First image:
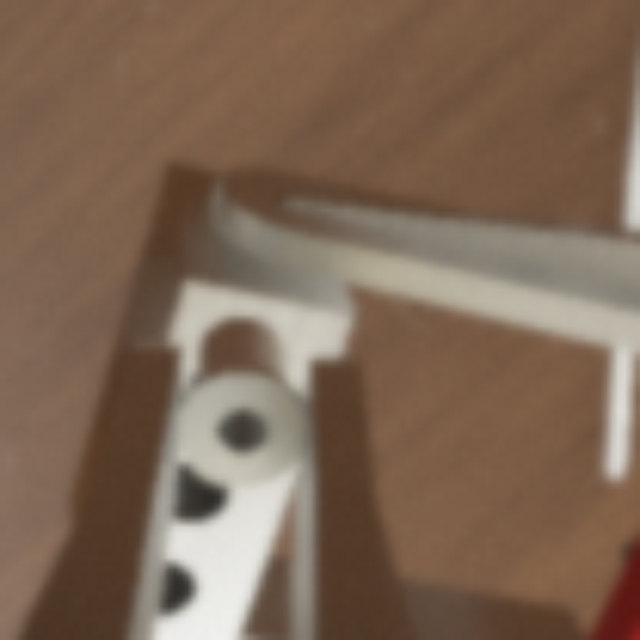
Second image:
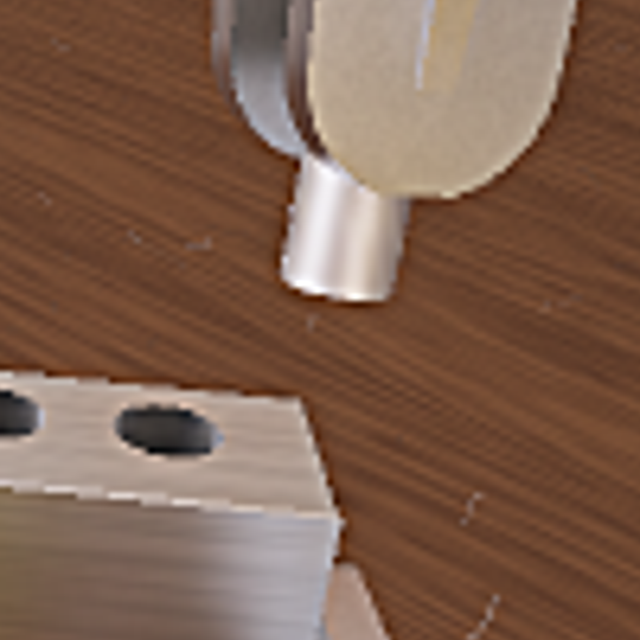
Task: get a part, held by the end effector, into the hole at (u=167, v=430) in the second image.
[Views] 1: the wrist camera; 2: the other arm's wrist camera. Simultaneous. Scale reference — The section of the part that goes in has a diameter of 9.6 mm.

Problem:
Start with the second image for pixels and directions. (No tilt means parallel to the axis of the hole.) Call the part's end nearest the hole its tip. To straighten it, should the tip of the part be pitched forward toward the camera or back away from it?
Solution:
The tip should be pitched back away from the camera.
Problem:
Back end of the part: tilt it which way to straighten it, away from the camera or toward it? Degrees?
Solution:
Toward the camera, 7°
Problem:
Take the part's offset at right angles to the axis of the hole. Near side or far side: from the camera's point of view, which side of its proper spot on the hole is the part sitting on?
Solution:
Far side
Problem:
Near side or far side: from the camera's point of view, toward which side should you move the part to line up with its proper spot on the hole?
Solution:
Near side
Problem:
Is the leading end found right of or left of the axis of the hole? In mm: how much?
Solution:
right, 12 mm
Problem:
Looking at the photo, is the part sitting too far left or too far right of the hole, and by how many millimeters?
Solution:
Too far right, 12 mm
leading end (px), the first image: (241, 355)
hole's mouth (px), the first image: (227, 390)
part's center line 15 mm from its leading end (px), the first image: (242, 425)
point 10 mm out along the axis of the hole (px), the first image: (236, 436)
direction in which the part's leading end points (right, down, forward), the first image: [0.01, -0.36, 0.93]
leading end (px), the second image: (335, 283)
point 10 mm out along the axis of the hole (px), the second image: (183, 328)
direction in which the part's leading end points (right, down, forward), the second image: [-0.11, 0.94, 0.33]
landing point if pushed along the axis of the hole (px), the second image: (306, 425)
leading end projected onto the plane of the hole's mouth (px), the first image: (228, 294)
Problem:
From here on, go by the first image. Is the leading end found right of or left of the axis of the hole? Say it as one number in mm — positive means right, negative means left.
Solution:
2
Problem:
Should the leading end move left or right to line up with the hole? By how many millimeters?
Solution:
left, 2 mm
